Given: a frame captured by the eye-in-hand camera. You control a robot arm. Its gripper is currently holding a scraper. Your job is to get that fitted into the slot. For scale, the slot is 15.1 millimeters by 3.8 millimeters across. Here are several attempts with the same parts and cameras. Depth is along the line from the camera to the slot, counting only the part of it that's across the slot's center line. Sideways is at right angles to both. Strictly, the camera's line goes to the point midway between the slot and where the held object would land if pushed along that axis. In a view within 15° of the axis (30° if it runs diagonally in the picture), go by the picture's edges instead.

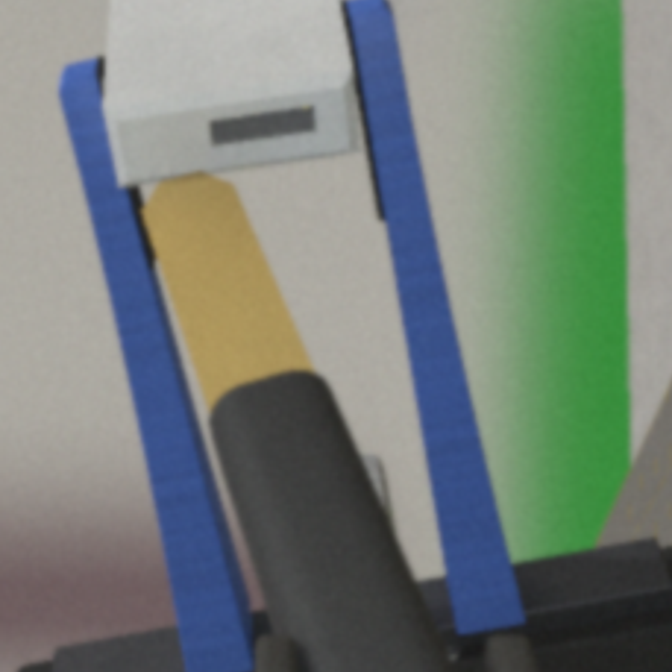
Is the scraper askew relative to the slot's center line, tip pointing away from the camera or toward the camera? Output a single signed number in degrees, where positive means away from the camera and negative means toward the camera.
+1
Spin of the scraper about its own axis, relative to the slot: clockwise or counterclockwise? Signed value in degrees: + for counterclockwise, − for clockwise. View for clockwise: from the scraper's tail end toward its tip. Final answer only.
+3

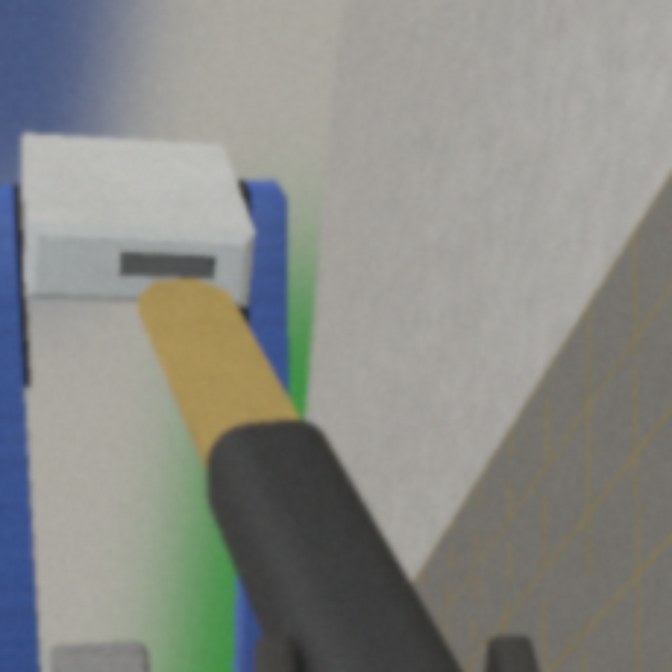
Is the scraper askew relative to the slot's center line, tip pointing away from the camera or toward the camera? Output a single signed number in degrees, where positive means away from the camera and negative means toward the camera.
0
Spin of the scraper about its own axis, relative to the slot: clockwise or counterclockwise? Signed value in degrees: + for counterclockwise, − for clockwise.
+5

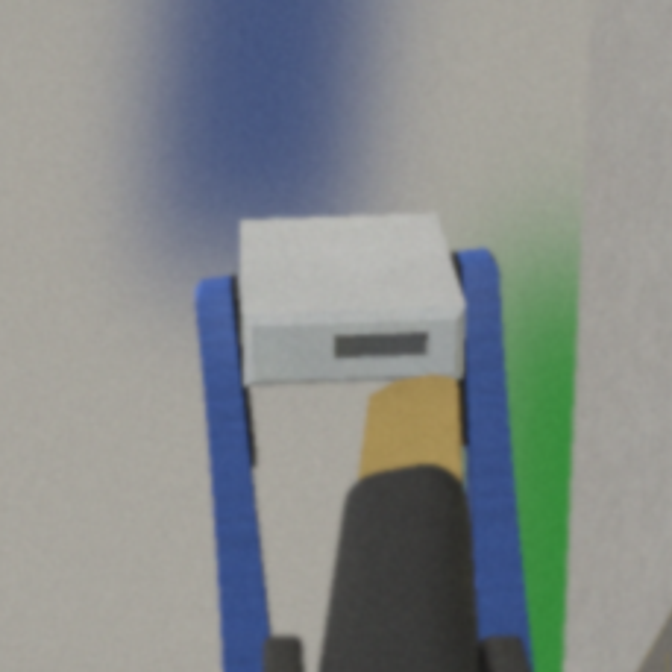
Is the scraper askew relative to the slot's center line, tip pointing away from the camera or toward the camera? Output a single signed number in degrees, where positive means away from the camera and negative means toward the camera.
+10
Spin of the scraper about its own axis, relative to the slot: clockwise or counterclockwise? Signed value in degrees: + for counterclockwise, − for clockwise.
+12

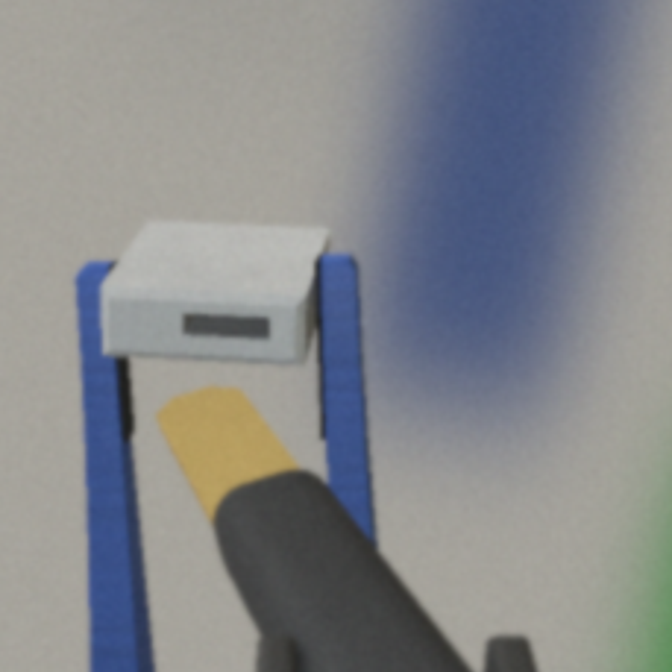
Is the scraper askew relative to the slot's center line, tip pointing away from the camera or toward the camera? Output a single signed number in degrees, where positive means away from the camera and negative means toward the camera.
+13
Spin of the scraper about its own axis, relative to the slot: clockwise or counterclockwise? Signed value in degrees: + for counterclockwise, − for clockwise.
+15

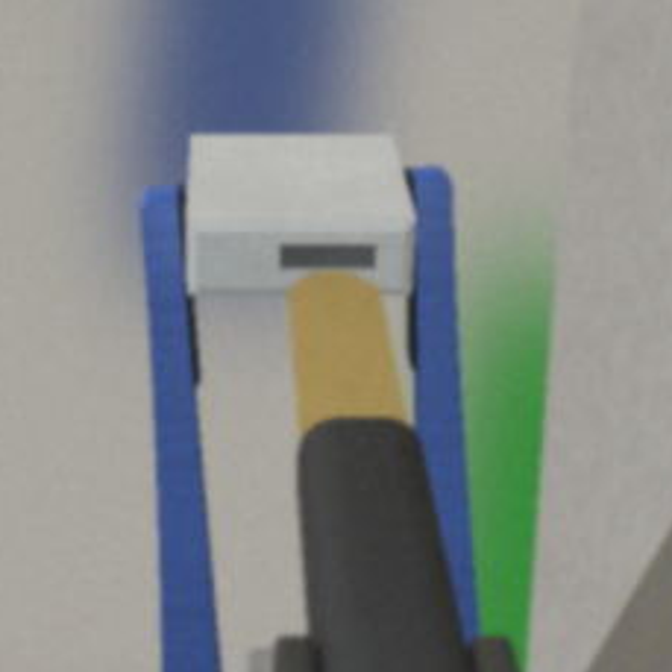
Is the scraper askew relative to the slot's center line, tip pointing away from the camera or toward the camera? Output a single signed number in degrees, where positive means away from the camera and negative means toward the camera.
0
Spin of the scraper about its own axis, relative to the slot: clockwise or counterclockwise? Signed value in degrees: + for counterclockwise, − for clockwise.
0

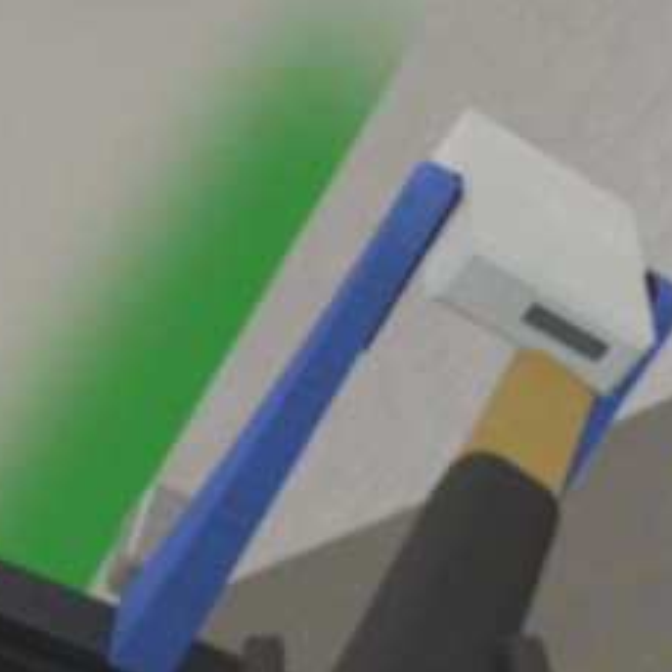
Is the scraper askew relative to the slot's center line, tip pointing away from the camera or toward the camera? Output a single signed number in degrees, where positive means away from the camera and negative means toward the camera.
+18
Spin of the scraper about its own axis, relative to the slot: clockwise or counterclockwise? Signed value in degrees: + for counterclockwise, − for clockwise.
+4
